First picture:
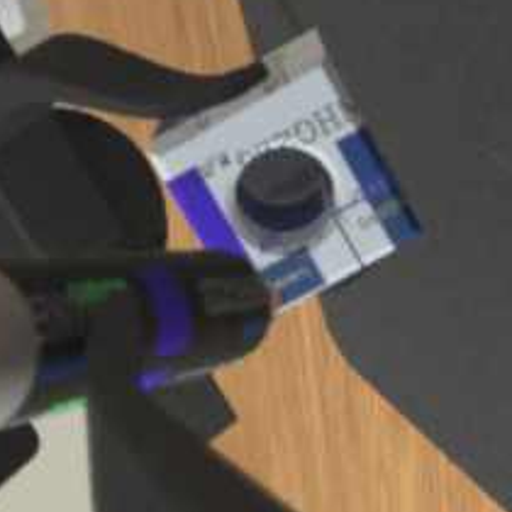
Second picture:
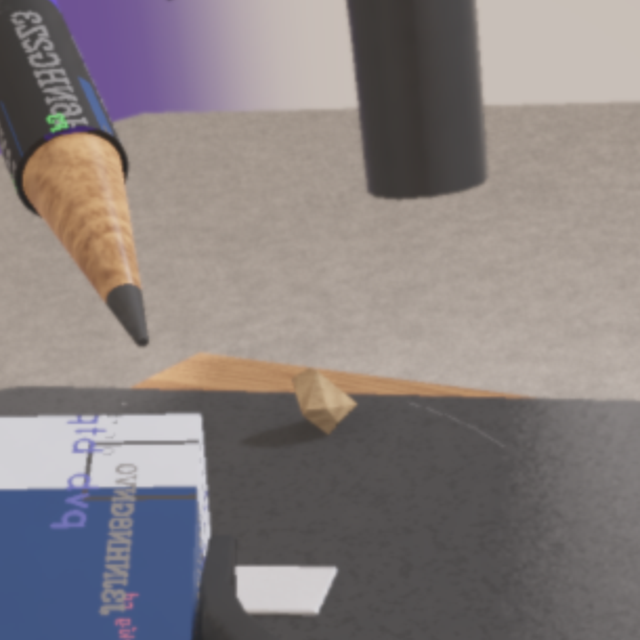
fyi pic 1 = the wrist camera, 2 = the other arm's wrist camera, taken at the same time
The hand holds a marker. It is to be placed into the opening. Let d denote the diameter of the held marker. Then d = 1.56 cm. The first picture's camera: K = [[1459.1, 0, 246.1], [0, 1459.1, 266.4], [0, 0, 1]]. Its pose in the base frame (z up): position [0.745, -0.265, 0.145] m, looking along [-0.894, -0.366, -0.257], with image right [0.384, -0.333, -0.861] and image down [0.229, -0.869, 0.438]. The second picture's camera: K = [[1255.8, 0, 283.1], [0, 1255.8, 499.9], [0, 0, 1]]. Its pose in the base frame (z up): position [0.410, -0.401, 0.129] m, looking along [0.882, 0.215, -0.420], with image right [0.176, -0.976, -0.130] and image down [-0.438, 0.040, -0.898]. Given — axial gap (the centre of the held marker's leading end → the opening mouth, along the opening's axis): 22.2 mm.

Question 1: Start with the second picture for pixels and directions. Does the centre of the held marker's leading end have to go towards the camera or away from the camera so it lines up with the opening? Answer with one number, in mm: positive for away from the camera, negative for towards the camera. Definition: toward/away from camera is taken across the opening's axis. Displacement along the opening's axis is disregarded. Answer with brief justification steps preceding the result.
The second picture: leading end at [142, 343], opening at [55, 513]
The first picture: leading end at [281, 297], opening at [284, 198]
Let g be the gap along the axis, d the offset away from the second picture's camera, and s the offset to the right in the second picture
s ≈ 7.5 mm
In the second picture it looks 21.8 mm out along the axis: 0.74 g - 0.67 d + 0.02 s = 21.8
In the first picture it looks -1.9 mm across the axis (right is positive): 0.81 d + 0.58 s = -1.9
Solving: g = 22.3 mm, d = -7.7 mm
So: 7.7
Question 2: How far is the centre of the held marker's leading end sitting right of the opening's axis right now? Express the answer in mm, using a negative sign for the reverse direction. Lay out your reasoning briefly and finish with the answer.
Leading end at [142, 343], opening at [55, 513]
Gap along the axis ≈ 22.2 mm
Pushed straight in, it lands at [130, 474]
Its miss has a component of 68.9 px right
Scale that way ≈ 9.21 px/mm
Offset = 68.9 / 9.21 = 7.5 mm
So: 7.5
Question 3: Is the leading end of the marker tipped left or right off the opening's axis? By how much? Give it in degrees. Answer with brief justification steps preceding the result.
Leading end at [142, 343]
50 mm back along its center line: [39, 96]
If it were straight, that would be at [164, 126]
The difference has a component of 126.6 px left
At about 7.03 px/mm, that's 126.6 / 7.03 = 18.0 mm
Its tail end leans asin(18.0 / 50) = 21° that way, so its leading end points right
So: right, 21°
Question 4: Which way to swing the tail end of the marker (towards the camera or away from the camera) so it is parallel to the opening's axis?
away
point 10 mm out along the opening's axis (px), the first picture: [285, 211]
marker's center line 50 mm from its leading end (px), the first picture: [168, 314]
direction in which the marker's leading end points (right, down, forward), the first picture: [0.29, -0.02, 0.96]
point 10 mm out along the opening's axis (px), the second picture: [65, 451]
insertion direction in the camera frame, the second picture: [0.01, 0.73, -0.69]
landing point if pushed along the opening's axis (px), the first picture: [279, 261]
